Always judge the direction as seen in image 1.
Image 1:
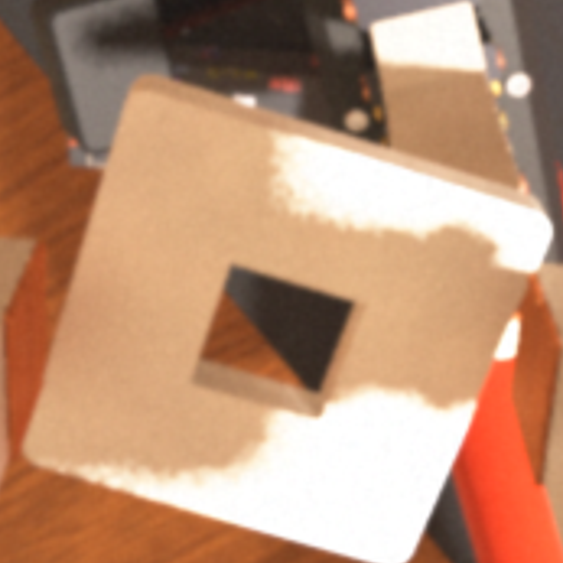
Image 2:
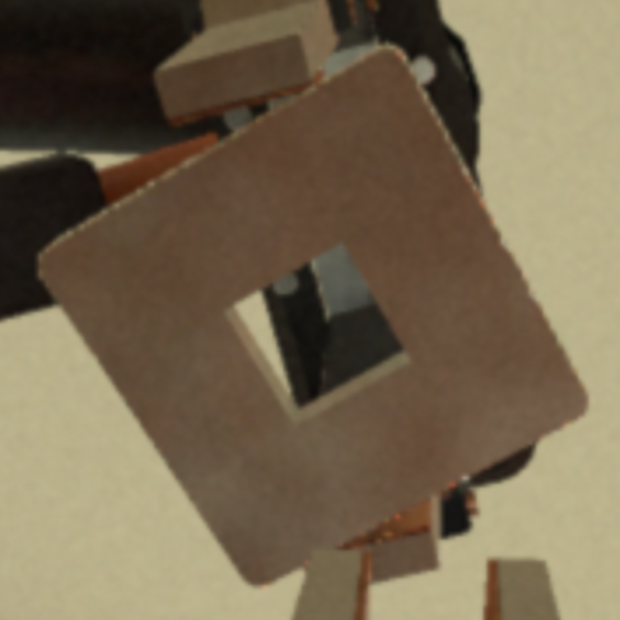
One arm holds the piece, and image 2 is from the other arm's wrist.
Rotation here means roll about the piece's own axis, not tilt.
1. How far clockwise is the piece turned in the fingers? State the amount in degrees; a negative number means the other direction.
16
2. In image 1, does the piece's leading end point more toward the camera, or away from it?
Away
